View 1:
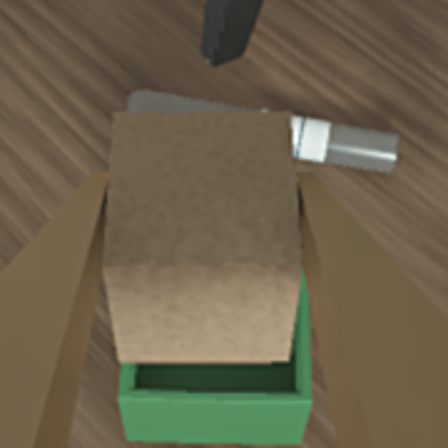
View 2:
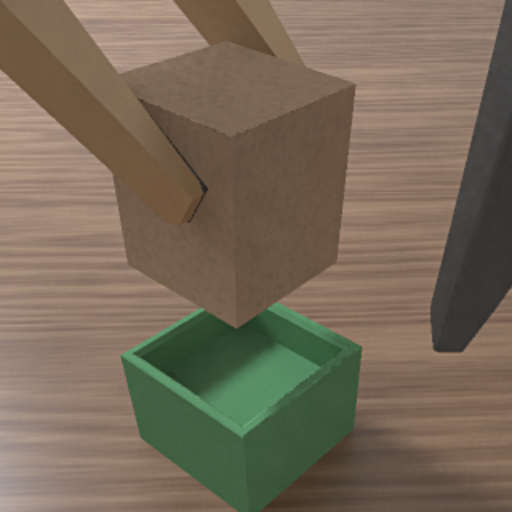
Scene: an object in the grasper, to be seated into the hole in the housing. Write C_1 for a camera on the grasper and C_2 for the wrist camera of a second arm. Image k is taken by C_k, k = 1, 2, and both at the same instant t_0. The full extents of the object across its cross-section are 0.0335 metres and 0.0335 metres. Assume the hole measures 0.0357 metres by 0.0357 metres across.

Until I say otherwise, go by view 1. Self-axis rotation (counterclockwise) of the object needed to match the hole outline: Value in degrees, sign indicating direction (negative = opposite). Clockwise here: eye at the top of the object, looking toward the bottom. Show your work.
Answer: Across its bottom, its midline runs from [122, 289] to [284, 289]
Matched to the hole, that would run from [123, 288] to [284, 291]
So it's rolled about 1° counterclockwise
Answer: -1
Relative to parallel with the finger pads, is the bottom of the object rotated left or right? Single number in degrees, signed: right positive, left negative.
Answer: 0
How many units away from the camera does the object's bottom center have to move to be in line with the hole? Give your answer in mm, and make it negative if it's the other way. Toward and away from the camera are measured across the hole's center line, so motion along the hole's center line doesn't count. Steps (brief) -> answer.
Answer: View 1: bottom at [203, 290], hole at [216, 316]
View 2: bottom at [233, 263], hole at [242, 349]
Let g be the gap along the axis, d the offset away from view 1's camera, and s the offset to the right in view 1
s ≈ -2.9 mm
In view 1 it looks 5.4 mm out along the axis: 0.43 g + 0.9 d + 0.01 s = 5.4
In view 2 it looks 19.4 mm out along the axis: 0.78 g - 0.45 d - 0.43 s = 19.4
Solving: g = 21.0 mm, d = -4.0 mm
Answer: 4.0
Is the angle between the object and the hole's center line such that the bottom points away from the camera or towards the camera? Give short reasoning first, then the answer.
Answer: Bottom at [203, 290]
30 mm back along its center line: [202, 209]
If it were straight, that would be at [203, 215]
The difference has a component of 6.2 px away from the camera
At about 4.63 px/mm, that's 6.2 / 4.63 = 1.3 mm
Its top leans asin(1.3 / 30) = 2° that way, so its bottom points towards the camera
Answer: towards
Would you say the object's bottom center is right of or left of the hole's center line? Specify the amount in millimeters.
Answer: left, 2.9 mm
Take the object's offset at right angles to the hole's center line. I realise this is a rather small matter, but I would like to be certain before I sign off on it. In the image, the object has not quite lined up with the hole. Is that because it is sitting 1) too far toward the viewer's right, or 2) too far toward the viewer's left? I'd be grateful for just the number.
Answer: 2
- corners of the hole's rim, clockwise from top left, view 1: [142, 247], [293, 250], [296, 388], [133, 385]
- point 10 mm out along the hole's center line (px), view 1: [217, 296]
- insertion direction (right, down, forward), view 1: [0.00, 0.70, 0.71]
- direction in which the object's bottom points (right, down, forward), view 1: [0.01, 0.73, 0.68]
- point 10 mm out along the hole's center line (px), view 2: [240, 316]
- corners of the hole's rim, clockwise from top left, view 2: [138, 353], [241, 291], [344, 345], [243, 422]
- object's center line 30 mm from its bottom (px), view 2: [229, 127]
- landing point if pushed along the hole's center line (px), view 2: [238, 337]
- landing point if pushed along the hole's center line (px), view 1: [203, 331]
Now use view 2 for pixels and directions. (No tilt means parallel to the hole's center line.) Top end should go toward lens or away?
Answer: away
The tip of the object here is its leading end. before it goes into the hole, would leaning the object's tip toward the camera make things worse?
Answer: no
